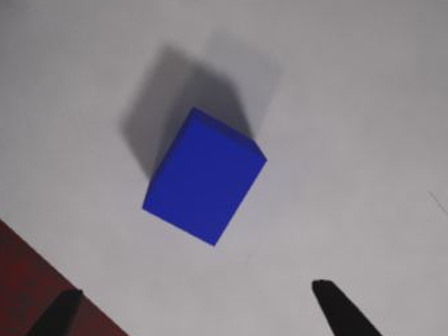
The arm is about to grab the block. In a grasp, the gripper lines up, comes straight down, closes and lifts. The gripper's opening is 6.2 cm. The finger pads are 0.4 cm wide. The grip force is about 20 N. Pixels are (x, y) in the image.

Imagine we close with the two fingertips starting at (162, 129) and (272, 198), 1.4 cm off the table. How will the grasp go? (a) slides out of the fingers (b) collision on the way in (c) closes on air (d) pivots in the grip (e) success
e
